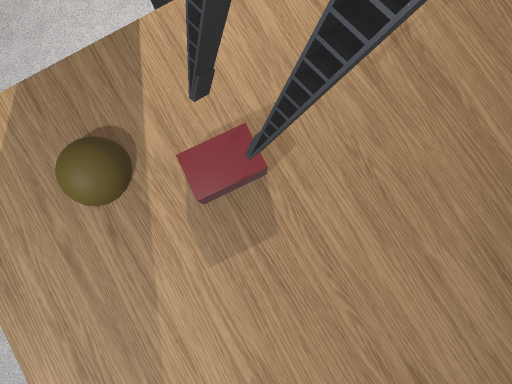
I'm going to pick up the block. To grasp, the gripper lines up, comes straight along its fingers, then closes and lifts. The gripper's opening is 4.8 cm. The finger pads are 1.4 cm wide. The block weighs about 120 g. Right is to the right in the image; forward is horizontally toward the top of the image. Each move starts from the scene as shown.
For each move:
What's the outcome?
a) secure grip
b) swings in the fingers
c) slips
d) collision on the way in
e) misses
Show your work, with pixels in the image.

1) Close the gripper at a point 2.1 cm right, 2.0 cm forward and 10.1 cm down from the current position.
Open fingertips: [241, 123] and [273, 157]
Their height above the table: 2.0 cm
Way in: clear.
The fingers overlap it by 1.4 cm from their tips.
They meet a corner or a slope.
That's too steep for friction to hold.
Answer: c

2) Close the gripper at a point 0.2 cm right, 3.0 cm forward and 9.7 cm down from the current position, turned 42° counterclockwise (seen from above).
Open fingertips: [214, 127] and [262, 131]
Their height above the table: 2.4 cm
Way in: clear.
The fingers overlap it by 1.3 cm from their tips.
They meet a corner or a slope.
That's too steep for friction to hold.
Answer: c
